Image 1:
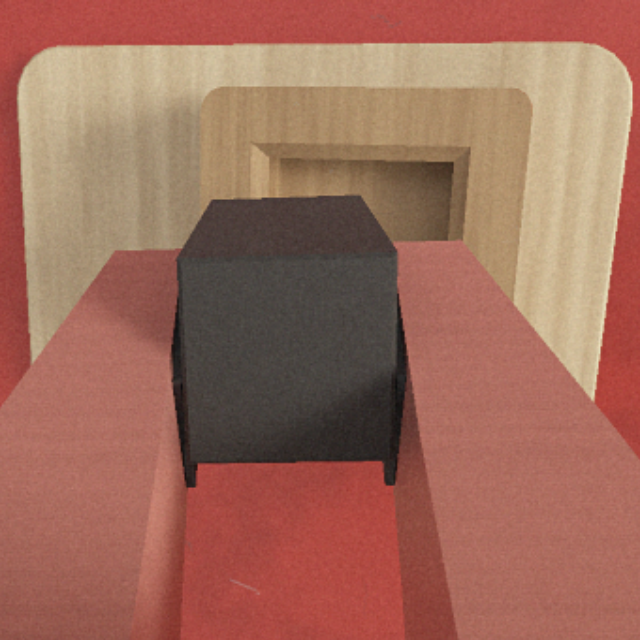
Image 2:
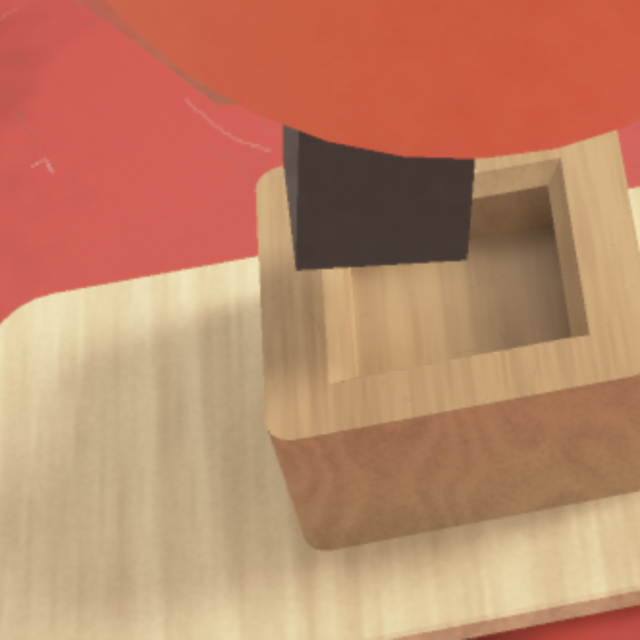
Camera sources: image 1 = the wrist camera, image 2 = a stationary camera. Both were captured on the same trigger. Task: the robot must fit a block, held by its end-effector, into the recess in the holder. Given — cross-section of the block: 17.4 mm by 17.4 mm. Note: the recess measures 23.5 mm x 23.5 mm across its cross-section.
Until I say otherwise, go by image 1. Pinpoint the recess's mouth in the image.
(352, 255)

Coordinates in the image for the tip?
(286, 270)

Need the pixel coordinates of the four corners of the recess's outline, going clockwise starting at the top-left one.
(265, 158), (452, 163), (438, 350), (261, 338)

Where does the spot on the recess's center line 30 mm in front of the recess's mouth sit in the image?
(306, 297)

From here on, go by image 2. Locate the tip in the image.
(373, 209)

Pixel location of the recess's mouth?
(449, 266)

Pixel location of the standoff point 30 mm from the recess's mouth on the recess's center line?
(398, 63)

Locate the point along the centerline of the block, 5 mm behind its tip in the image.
(374, 174)

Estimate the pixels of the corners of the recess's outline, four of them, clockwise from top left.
(335, 210), (545, 172), (569, 325), (347, 366)

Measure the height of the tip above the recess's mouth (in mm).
11

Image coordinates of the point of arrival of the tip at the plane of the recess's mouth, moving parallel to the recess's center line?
(392, 280)

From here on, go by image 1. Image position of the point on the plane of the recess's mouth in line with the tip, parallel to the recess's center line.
(304, 257)

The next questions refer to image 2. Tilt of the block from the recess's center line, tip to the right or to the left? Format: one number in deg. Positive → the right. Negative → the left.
-12

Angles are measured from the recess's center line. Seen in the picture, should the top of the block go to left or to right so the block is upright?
left

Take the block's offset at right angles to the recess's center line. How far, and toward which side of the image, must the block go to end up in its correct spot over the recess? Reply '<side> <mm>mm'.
right 6mm

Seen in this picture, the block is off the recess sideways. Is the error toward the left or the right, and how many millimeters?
Toward the left, 6 mm

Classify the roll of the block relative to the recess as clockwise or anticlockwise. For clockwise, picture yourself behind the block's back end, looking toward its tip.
Anticlockwise

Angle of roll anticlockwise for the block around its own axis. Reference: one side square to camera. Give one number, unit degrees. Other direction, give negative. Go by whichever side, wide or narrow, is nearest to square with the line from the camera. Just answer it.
8
